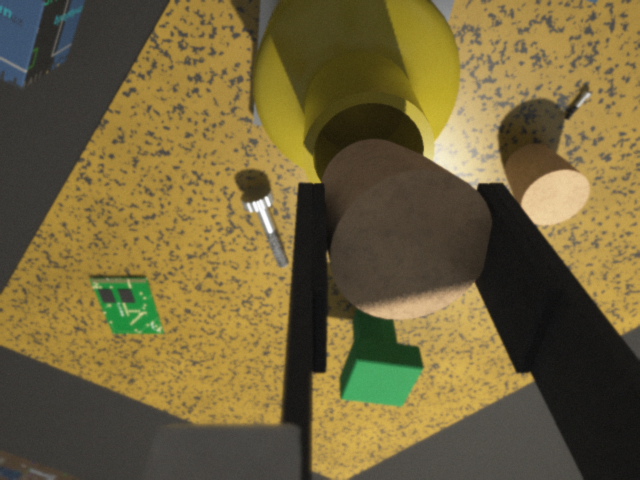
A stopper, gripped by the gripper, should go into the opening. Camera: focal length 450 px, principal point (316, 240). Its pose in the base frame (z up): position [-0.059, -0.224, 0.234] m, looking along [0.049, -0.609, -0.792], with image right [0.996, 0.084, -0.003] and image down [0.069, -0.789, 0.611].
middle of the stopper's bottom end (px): (369, 189)
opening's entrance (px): (368, 156)
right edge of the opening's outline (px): (423, 145)
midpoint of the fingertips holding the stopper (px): (396, 220)
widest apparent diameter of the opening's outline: 112 px
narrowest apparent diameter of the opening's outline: 99 px
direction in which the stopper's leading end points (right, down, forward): [-0.13, -0.44, 0.89]
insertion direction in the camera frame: [0.00, -0.61, 0.79]
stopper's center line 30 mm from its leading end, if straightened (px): (382, 260)
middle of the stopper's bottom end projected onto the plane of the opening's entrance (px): (366, 166)

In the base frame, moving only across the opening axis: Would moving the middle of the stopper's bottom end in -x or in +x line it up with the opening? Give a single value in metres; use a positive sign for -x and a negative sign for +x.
0.000

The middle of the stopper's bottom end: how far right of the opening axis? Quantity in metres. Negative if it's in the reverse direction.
-0.001

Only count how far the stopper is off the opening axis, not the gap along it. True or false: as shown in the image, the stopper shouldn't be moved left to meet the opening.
True

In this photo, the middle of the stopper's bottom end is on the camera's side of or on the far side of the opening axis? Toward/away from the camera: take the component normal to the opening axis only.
far side

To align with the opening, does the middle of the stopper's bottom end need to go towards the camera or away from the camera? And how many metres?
towards, 0.003 m

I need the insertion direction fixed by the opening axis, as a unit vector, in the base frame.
[0.00, 0.00, -1.00]

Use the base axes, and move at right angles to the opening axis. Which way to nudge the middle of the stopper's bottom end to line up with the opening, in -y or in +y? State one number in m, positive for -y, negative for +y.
-0.003

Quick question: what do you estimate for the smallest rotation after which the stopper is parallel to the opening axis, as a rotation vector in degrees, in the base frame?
[12, -7, 0]

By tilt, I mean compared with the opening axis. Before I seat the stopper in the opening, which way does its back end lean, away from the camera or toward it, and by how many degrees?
Toward the camera, by 9 degrees.

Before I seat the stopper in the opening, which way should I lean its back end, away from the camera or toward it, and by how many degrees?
Away from the camera, by 9 degrees.
